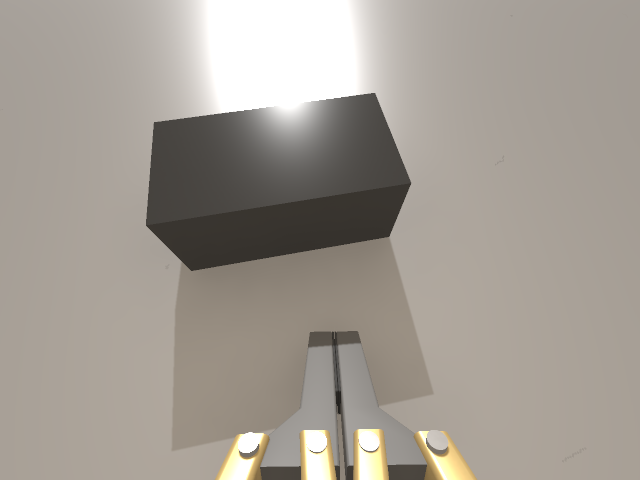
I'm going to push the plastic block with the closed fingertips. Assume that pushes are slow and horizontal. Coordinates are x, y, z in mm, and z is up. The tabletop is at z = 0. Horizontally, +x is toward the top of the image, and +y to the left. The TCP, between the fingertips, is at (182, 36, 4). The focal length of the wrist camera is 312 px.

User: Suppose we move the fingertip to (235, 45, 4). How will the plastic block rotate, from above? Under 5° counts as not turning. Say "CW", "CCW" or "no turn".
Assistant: CCW
